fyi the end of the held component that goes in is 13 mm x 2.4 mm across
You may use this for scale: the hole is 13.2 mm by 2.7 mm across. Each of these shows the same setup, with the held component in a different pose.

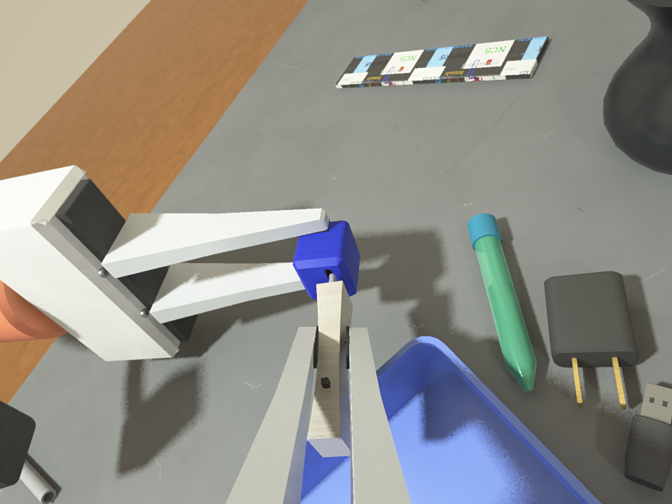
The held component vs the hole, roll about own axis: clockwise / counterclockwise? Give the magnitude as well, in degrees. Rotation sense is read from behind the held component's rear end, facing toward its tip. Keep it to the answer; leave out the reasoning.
Clockwise, 2°
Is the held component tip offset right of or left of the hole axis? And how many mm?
Right, 1.7 mm
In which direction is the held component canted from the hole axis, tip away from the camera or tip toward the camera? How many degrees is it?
0°
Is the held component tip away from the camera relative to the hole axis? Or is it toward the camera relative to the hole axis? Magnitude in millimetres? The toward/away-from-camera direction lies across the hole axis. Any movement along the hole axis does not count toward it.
Toward, 0.9 mm

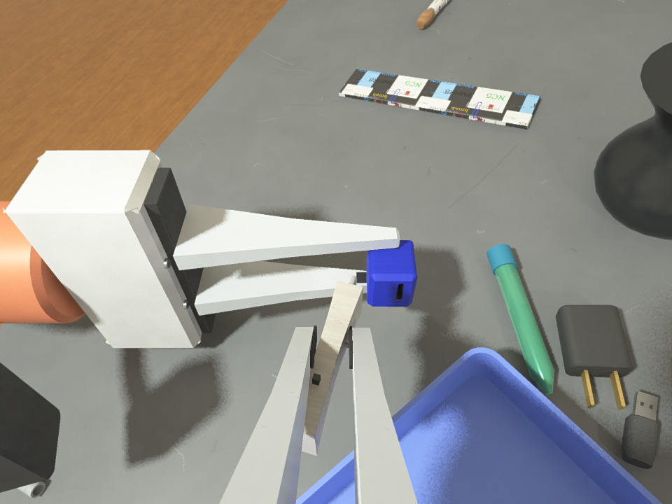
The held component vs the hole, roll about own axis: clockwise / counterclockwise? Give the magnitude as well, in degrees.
0°
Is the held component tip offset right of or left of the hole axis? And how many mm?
Left, 20.3 mm
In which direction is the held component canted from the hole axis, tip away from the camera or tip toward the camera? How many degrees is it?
Away, 2°
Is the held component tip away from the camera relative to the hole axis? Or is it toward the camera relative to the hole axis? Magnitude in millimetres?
Toward, 27.3 mm

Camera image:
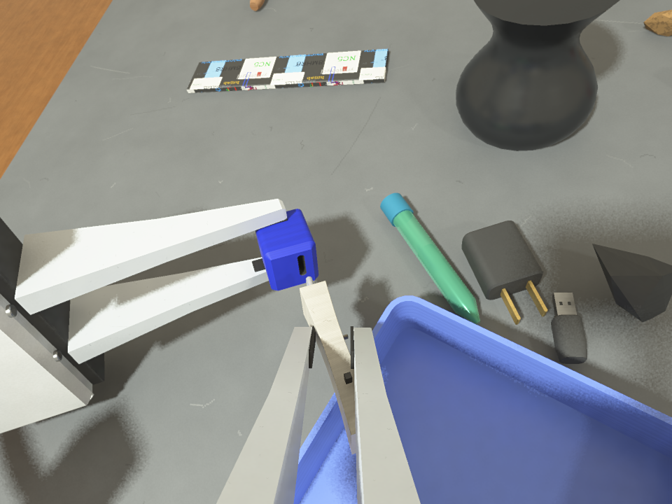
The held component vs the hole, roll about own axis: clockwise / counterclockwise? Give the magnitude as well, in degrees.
0°
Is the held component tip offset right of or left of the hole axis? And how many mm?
0.0 mm
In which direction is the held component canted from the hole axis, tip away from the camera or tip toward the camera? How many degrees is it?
0°
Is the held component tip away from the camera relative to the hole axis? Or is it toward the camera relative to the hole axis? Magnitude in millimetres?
0.0 mm

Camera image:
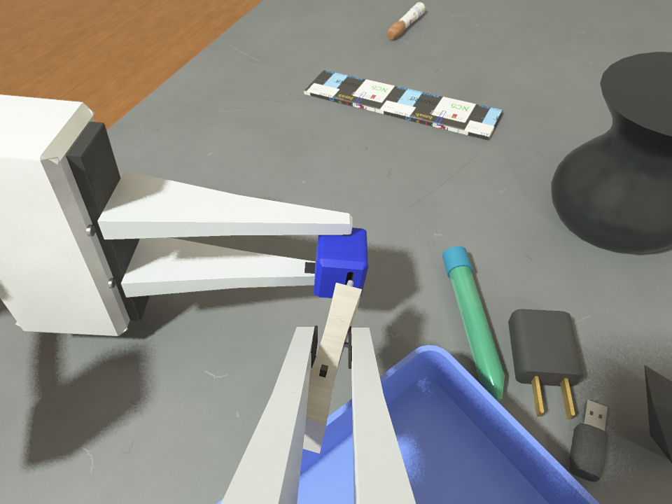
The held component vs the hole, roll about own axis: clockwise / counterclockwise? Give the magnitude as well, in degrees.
Clockwise, 1°
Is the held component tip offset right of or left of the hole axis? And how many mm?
Left, 0.1 mm
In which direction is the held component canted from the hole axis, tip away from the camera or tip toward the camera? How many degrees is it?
Away, 7°
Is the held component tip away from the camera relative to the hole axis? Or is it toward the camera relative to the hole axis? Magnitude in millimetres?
Toward, 5.2 mm

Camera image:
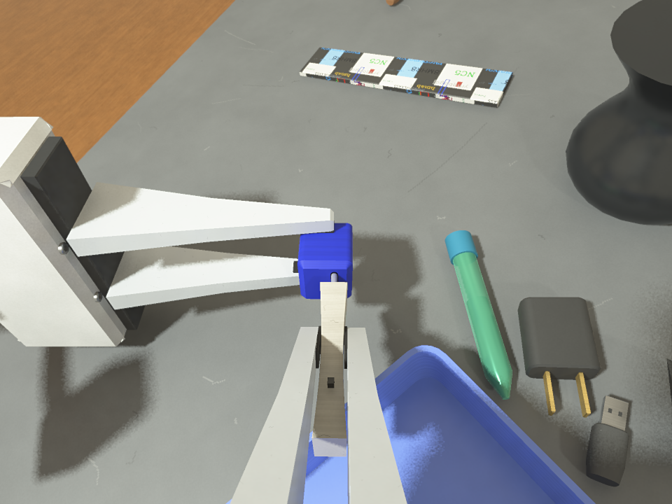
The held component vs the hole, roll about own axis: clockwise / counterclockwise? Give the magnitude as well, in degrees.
0°
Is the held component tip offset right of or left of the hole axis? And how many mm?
0.0 mm
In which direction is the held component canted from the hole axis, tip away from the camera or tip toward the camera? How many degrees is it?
0°
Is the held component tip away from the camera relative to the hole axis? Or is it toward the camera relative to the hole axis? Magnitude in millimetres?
0.0 mm
